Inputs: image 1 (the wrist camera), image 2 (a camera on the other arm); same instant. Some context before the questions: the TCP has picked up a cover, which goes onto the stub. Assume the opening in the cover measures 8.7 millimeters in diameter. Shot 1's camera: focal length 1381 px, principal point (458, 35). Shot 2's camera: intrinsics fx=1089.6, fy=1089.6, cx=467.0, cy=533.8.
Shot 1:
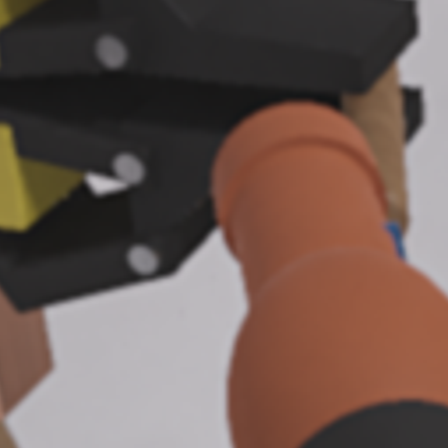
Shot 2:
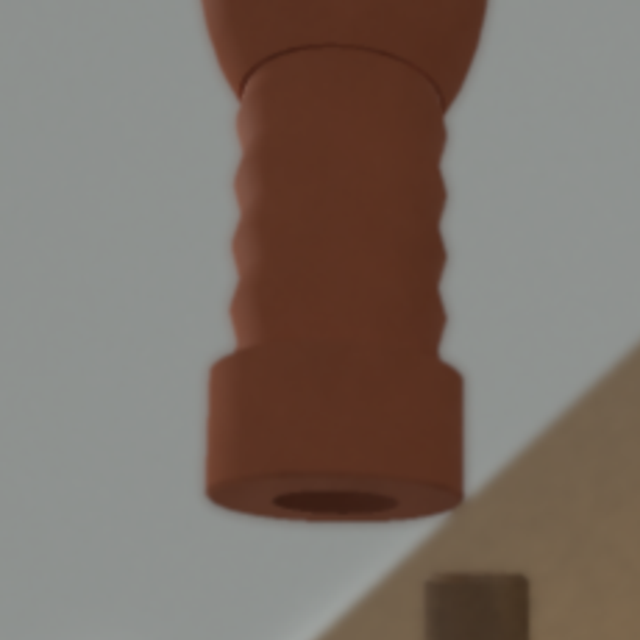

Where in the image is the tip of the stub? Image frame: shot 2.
(476, 572)

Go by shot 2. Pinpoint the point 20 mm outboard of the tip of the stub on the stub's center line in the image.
(476, 309)

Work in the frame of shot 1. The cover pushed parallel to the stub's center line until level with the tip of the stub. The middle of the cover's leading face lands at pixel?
(295, 155)

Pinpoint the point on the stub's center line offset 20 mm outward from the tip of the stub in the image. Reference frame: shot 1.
(377, 320)

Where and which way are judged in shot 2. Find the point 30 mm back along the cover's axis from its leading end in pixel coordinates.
(343, 97)

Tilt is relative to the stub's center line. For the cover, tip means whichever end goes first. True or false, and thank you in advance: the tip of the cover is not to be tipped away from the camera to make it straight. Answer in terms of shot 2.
False

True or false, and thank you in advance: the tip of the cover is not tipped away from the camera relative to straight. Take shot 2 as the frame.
True

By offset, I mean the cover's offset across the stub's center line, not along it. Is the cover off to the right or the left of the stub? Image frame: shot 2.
It's off to the left.

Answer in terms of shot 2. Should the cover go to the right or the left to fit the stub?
It should go to the right.

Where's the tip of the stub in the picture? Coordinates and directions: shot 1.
(375, 224)

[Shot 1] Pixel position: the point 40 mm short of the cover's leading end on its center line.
(356, 388)

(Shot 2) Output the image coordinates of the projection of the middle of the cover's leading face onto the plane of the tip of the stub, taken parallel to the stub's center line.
(336, 579)

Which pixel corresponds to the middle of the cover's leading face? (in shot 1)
(293, 176)

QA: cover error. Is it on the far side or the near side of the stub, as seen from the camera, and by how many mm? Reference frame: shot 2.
Near side, 7.8 mm

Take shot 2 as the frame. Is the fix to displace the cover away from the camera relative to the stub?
Yes

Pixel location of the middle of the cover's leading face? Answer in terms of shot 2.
(336, 502)

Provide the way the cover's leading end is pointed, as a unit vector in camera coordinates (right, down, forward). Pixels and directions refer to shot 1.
[-0.24, -0.35, 0.91]

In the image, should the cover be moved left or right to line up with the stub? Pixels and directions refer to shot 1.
Right

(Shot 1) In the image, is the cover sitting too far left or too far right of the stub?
Left
